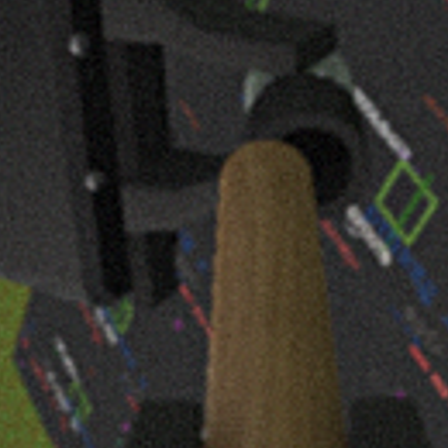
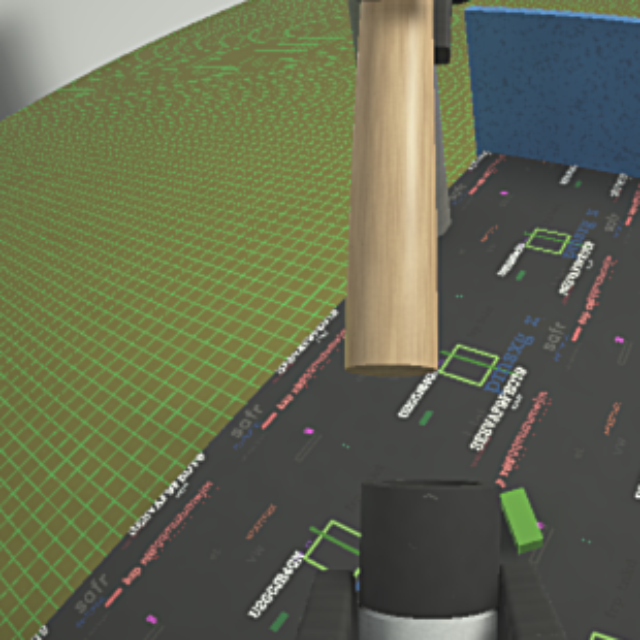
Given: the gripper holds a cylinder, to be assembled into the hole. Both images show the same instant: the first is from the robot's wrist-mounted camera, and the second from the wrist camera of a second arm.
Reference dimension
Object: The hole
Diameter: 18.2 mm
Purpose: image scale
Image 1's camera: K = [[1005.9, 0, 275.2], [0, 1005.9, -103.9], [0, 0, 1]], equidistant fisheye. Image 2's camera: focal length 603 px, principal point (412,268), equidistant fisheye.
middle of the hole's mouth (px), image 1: (308,168)
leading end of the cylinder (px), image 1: (266,181)
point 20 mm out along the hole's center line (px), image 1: (313,216)
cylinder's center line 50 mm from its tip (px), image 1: (271,339)
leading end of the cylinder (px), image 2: (391,370)
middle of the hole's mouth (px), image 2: (431,482)
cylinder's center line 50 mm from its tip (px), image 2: (394,115)
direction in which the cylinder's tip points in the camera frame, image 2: [0.00, 0.95, -0.30]
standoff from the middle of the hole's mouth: 19 mm
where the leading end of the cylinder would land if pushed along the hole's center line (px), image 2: (387,484)
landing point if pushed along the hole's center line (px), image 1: (265,137)
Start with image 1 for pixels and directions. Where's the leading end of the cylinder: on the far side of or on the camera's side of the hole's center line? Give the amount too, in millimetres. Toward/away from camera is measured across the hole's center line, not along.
camera's side, 8 mm
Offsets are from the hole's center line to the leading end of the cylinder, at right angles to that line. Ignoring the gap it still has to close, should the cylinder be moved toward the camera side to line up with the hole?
No
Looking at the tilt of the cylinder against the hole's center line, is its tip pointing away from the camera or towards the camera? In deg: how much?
away, 1°
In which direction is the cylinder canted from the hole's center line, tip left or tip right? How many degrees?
0°
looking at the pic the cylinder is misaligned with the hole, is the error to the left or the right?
to the left
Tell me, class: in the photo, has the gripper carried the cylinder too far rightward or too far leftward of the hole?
It has carried it too far leftward.
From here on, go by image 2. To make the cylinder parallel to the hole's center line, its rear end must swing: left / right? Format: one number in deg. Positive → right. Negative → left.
+1
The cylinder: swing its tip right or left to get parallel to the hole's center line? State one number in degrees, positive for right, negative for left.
-1
